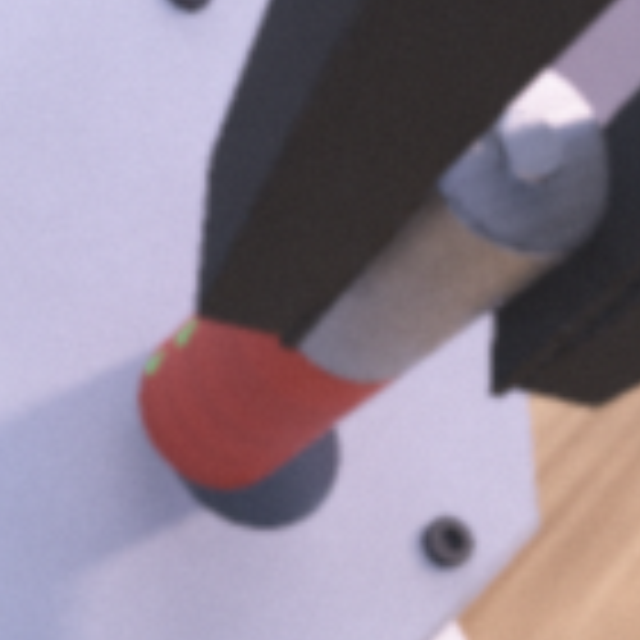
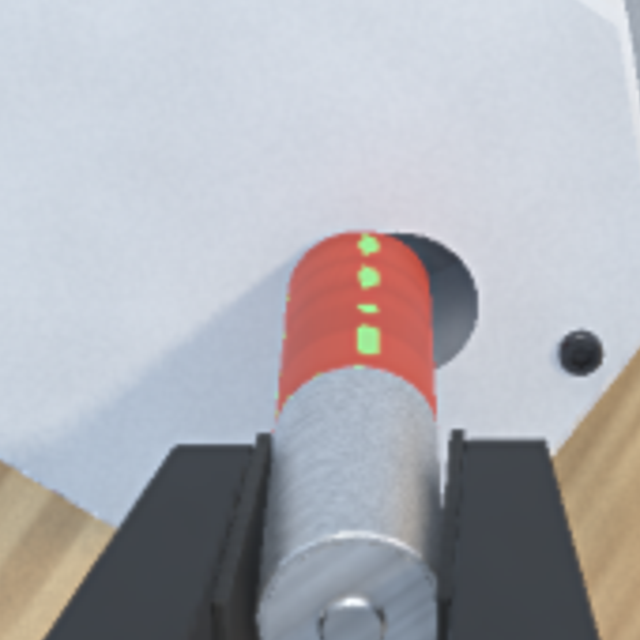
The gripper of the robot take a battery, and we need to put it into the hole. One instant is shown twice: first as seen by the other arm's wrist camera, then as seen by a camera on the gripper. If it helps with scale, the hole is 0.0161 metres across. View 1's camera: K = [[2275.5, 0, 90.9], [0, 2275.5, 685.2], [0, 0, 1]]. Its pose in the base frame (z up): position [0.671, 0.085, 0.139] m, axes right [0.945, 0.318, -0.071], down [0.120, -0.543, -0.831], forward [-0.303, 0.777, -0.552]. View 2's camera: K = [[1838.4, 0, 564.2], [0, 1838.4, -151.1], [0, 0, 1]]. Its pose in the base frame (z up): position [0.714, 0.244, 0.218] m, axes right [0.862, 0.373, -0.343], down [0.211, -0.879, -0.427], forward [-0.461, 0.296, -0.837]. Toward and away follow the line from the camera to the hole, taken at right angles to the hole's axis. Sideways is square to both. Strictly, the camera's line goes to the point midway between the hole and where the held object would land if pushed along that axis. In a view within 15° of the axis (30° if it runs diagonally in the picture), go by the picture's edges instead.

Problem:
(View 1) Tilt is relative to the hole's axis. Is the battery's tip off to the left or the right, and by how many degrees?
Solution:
The left, 4°
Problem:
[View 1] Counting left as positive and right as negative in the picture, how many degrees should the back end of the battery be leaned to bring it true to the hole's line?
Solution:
4°
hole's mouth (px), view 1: (253, 441)
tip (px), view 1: (213, 409)
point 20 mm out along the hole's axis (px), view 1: (348, 347)
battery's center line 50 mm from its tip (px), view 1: (522, 152)
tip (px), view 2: (358, 293)
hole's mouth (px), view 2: (399, 305)
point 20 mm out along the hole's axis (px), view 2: (388, 408)
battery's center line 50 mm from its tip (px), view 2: (352, 619)
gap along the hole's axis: 1 mm
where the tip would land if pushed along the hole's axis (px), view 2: (359, 290)
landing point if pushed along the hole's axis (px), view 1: (211, 412)
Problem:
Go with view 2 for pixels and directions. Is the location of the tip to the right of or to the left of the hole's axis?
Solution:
left
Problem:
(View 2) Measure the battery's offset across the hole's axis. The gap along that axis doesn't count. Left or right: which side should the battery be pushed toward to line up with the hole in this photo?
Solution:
right
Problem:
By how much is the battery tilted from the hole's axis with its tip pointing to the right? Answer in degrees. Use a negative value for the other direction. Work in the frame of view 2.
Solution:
-4
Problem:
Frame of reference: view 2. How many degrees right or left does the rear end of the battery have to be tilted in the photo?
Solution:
4° left.
